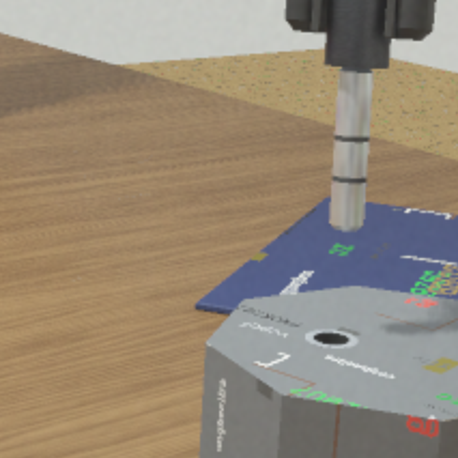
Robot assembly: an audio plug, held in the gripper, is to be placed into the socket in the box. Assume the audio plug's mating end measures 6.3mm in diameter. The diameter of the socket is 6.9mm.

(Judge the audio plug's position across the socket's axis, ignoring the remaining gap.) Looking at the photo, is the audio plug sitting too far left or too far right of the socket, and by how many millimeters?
Too far right, 0.9 mm
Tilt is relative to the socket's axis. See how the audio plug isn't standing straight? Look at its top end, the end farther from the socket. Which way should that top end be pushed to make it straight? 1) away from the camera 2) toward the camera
2
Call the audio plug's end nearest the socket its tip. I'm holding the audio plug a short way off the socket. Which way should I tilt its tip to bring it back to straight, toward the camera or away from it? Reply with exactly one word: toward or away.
away
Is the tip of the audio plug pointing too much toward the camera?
Yes
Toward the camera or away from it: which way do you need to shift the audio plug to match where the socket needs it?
Toward
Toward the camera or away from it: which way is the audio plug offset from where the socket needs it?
Away
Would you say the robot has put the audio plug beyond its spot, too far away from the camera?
Yes
